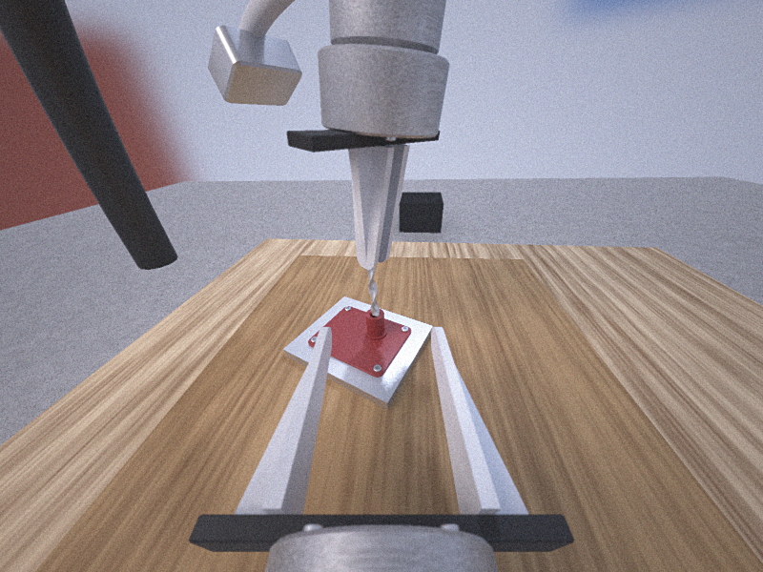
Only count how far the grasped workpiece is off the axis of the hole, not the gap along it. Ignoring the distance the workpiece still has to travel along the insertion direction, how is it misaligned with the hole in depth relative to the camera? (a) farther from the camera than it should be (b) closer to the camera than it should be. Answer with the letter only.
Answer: b
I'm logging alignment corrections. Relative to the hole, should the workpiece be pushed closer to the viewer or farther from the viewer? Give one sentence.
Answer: It should be pushed farther from the viewer.
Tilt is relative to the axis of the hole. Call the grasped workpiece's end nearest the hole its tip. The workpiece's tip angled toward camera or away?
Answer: toward
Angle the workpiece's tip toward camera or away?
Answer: away
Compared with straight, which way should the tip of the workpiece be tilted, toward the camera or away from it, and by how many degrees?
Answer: Away from the camera, 20°
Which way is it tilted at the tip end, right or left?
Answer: right
